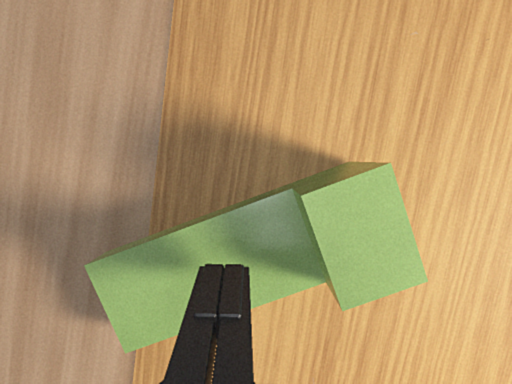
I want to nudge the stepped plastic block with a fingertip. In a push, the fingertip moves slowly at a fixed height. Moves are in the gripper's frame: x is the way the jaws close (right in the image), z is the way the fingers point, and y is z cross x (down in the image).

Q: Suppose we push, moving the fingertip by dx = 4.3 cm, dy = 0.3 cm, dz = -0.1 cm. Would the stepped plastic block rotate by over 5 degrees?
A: No.

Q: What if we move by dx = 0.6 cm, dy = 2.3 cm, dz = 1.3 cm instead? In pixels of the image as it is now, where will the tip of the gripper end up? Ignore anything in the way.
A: (244, 291)

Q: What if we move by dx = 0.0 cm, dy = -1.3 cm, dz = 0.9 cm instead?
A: (226, 235)

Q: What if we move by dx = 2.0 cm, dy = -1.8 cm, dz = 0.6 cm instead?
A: (283, 228)

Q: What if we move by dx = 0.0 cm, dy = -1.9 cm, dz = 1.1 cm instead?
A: (226, 217)

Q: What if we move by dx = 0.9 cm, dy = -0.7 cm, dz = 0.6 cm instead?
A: (250, 251)

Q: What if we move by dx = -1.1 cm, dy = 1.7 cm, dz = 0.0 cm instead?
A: (199, 309)
